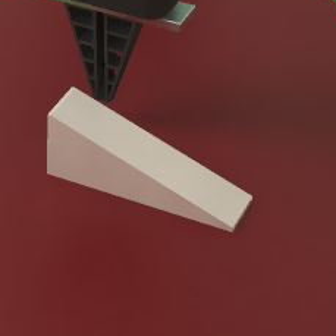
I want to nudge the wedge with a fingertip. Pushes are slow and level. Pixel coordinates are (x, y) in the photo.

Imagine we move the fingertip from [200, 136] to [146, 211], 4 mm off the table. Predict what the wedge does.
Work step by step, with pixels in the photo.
In the photo, it goes mostly down.
The center of mass is at [123, 159]. Projected to the push's height, it's at [122, 172].
The push's line passes right of the center of mass.
Pushing down, right of the center of mass, turns it clockwise.
Answer: It slides, and turns clockwise by about 45° (seen from above).
